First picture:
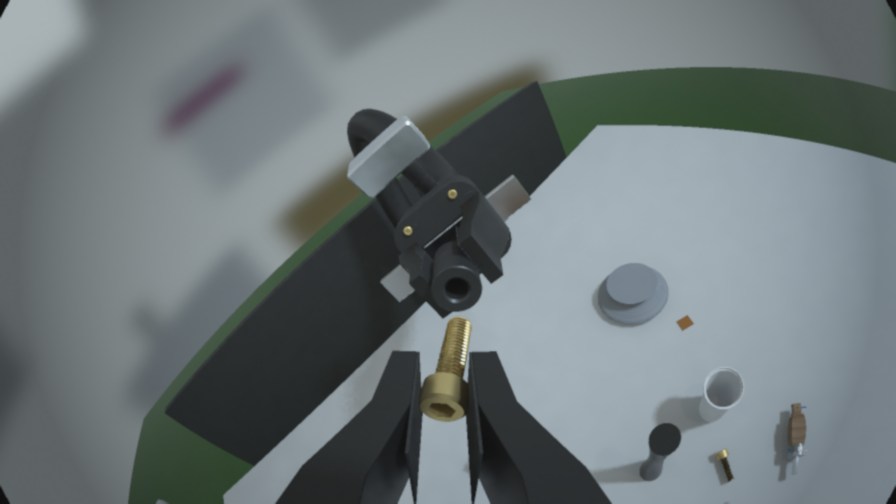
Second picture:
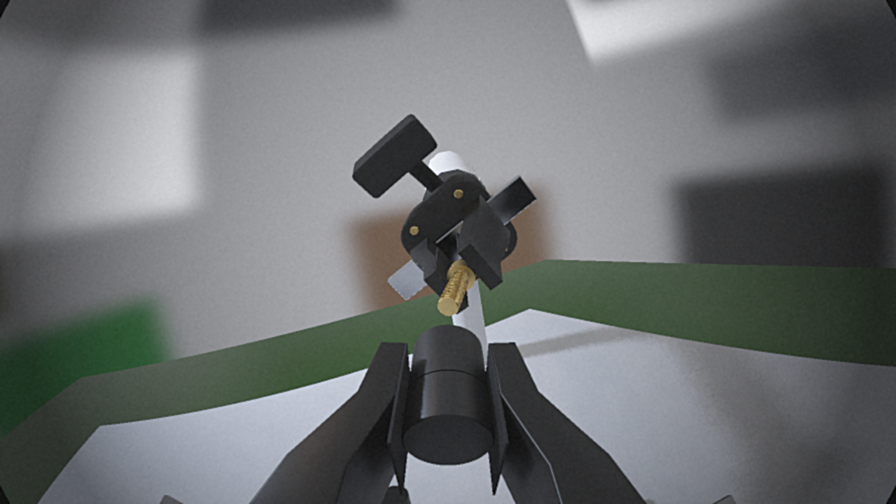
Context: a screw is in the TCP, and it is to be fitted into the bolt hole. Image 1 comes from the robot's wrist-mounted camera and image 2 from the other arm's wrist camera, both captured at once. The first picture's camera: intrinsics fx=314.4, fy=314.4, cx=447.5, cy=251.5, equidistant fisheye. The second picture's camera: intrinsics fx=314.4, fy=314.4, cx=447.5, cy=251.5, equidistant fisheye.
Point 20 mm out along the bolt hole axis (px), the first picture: (458, 316)
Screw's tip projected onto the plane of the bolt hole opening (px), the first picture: (457, 289)
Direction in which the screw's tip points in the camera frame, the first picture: [0.16, -0.46, 0.87]
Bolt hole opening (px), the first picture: (456, 290)
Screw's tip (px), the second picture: (447, 307)
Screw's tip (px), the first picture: (459, 325)
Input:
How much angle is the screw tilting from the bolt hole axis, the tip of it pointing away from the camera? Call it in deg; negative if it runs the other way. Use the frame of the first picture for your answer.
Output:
-8.0
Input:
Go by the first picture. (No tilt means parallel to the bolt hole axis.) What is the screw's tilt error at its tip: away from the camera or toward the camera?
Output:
The tip is off by 8.0° toward the camera.
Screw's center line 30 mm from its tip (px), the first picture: (443, 401)
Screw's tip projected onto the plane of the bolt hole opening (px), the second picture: (447, 351)
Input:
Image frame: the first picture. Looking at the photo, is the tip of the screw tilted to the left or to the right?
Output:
To the right.
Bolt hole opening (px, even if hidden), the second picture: (447, 351)
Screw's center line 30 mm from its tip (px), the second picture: (462, 273)
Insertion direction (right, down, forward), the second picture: [0.00, 0.36, -0.93]
